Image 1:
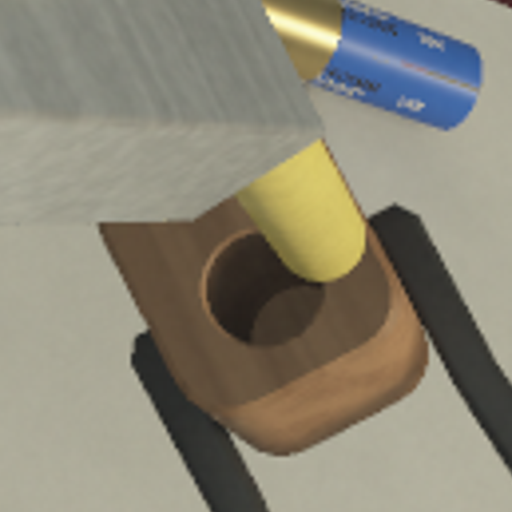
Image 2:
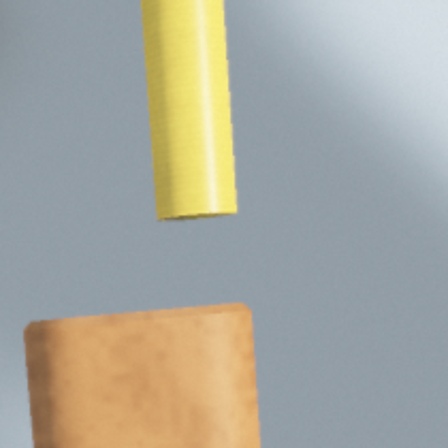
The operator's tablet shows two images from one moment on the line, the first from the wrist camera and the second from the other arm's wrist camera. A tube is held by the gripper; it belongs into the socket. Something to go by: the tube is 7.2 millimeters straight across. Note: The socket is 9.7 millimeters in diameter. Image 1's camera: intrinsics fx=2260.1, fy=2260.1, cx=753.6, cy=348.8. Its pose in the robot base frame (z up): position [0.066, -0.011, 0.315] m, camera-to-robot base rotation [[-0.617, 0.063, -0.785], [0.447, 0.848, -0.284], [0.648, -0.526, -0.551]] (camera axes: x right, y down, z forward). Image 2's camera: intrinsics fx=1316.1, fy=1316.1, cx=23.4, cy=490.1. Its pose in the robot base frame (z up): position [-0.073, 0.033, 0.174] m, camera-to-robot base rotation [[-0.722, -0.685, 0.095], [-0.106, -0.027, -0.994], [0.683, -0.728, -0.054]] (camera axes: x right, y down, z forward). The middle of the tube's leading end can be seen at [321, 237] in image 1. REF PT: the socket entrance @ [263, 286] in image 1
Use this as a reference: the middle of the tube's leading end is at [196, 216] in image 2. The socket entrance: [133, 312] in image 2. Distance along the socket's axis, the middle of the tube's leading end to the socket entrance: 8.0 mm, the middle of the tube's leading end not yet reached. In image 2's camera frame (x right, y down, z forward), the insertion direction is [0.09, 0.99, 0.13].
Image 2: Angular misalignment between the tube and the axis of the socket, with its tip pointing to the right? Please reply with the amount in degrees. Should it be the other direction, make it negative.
0
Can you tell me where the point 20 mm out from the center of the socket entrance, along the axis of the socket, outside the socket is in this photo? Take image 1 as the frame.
[221, 234]
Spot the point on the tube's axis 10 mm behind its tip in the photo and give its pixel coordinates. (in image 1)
[303, 209]
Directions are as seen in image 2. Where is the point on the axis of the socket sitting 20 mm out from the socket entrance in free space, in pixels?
[116, 88]
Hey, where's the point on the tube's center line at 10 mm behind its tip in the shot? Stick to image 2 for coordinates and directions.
[188, 103]
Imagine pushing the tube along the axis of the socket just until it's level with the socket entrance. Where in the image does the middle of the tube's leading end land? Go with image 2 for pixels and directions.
[202, 306]
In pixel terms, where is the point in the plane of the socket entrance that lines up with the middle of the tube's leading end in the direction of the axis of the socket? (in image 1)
[334, 258]
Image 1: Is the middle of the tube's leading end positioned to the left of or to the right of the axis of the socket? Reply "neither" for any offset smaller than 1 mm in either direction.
right
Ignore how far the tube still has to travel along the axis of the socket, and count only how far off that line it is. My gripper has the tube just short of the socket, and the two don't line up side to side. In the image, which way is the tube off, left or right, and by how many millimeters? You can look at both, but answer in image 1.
Right, 5.8 mm
